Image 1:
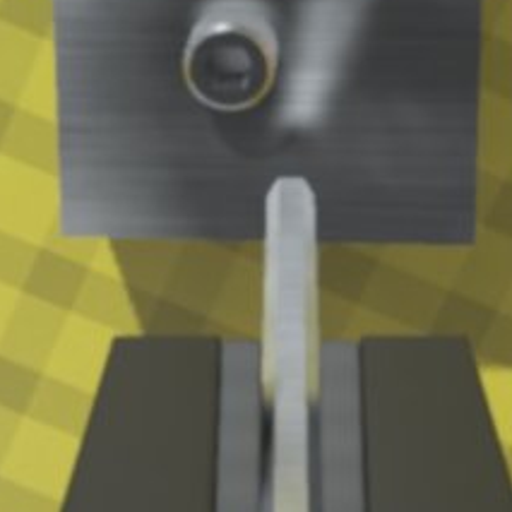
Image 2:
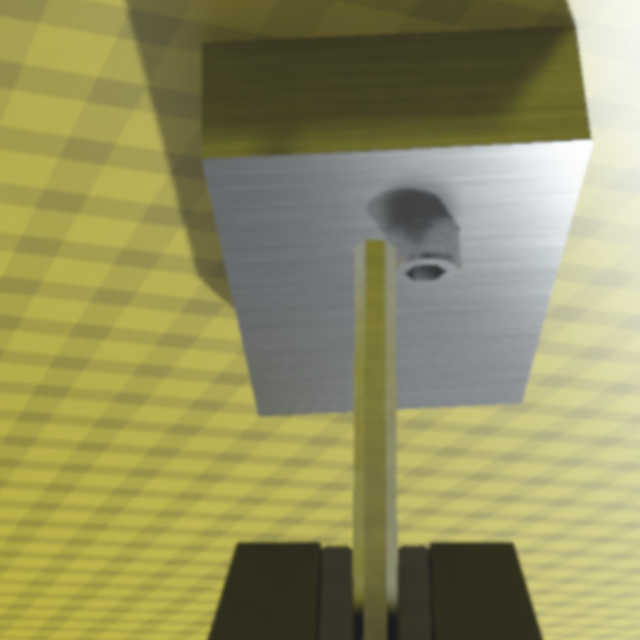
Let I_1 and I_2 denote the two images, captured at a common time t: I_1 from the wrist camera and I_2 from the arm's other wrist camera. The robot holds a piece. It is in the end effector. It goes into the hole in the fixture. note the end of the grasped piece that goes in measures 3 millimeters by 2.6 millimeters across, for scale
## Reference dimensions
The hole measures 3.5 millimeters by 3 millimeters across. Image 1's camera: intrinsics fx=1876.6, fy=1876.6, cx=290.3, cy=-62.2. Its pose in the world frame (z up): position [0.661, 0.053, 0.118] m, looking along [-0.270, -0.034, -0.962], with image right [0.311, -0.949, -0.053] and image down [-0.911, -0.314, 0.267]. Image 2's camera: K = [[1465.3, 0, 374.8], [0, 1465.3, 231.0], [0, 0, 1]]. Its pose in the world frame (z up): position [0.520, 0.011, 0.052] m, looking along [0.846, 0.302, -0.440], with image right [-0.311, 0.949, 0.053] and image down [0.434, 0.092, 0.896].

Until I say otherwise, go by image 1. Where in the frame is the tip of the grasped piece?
(290, 194)
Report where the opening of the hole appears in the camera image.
(228, 68)
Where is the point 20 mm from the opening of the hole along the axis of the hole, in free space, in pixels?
(197, 191)
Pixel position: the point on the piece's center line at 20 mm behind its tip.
(290, 340)
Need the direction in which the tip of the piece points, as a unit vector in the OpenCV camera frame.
[0.00, -0.27, 0.96]
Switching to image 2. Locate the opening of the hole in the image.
(425, 272)
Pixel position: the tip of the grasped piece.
(375, 245)
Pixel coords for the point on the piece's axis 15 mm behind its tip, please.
(375, 437)
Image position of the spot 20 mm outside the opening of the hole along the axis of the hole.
(444, 518)
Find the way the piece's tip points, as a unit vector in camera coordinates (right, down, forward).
[0.00, -0.90, 0.44]
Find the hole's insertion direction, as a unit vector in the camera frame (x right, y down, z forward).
[-0.05, -0.90, 0.44]
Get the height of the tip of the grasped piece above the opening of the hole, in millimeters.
1.2 mm
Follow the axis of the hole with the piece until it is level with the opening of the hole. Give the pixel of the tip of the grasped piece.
(374, 230)
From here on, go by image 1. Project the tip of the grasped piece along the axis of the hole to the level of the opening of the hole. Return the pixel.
(291, 187)
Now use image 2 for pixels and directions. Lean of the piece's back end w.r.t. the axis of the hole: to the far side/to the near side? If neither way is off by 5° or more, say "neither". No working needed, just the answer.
neither
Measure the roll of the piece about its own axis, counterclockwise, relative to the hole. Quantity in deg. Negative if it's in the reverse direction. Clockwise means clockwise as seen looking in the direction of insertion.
0
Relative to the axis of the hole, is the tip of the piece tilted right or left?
right
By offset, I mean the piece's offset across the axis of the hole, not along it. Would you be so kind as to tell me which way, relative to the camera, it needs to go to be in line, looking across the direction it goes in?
Away from the camera
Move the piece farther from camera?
Yes
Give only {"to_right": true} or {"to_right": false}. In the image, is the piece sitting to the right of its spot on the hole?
{"to_right": false}
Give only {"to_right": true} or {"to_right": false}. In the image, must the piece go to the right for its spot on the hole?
{"to_right": true}
